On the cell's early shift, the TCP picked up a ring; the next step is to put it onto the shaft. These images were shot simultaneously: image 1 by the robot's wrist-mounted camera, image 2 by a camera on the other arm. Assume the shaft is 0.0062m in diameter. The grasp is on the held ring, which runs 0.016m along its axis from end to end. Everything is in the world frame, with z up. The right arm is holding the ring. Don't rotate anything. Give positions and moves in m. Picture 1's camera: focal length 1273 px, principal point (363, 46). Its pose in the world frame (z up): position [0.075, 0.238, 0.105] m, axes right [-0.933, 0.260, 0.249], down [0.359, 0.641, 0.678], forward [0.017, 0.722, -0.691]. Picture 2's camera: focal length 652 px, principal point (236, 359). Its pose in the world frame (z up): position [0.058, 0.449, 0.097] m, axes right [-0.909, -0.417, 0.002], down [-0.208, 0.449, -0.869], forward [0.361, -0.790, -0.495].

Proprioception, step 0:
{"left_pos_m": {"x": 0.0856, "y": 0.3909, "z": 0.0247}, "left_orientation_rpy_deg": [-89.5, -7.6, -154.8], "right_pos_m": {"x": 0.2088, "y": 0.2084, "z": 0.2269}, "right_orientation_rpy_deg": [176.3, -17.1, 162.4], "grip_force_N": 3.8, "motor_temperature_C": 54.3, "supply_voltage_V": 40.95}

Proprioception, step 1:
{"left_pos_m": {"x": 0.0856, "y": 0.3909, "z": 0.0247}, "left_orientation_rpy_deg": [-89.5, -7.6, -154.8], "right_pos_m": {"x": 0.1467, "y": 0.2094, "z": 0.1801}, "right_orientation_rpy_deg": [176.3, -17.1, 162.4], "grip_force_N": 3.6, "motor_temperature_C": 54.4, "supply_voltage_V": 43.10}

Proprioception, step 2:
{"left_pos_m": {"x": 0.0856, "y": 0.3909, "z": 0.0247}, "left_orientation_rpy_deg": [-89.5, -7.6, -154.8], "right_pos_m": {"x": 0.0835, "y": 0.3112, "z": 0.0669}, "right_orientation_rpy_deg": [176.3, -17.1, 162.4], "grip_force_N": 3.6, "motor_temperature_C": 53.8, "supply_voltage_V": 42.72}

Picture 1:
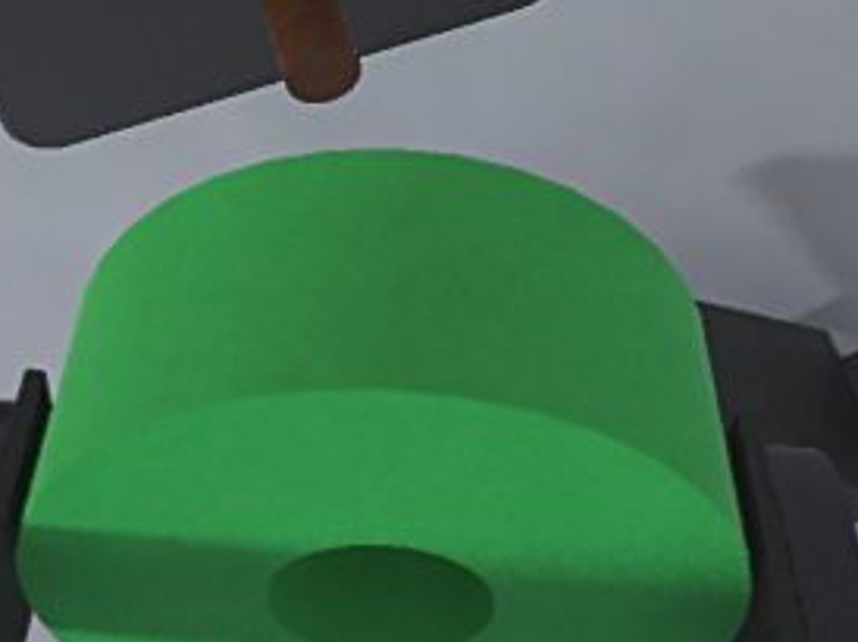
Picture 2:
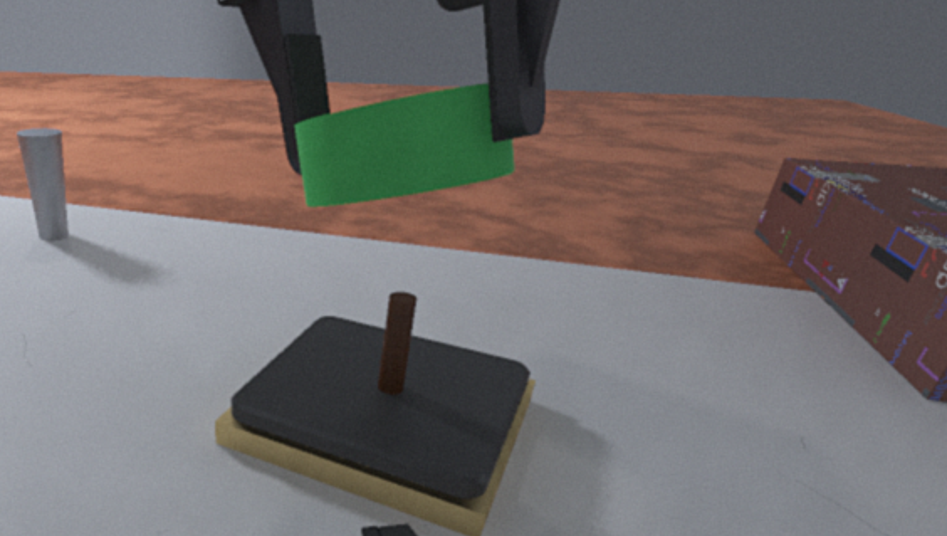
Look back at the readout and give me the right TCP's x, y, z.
{"x": 0.0835, "y": 0.3112, "z": 0.0669}
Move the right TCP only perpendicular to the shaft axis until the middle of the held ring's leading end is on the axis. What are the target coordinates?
{"x": 0.0814, "y": 0.3090, "z": 0.0669}
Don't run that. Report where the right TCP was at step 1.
{"x": 0.1467, "y": 0.2094, "z": 0.1801}
